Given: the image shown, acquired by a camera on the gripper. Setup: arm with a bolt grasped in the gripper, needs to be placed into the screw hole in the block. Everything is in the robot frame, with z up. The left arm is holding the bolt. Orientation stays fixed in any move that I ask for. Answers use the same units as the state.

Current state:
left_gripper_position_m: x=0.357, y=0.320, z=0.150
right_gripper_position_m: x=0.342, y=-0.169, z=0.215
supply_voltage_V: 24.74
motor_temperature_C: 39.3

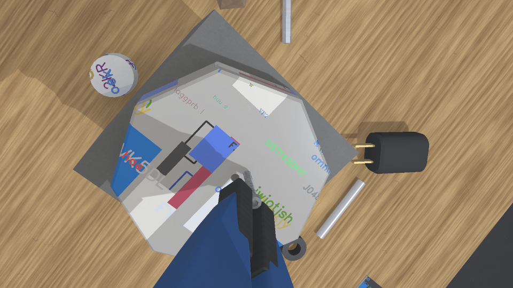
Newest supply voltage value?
24.74 V

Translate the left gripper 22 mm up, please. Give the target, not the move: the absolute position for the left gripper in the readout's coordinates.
x=0.357, y=0.320, z=0.172
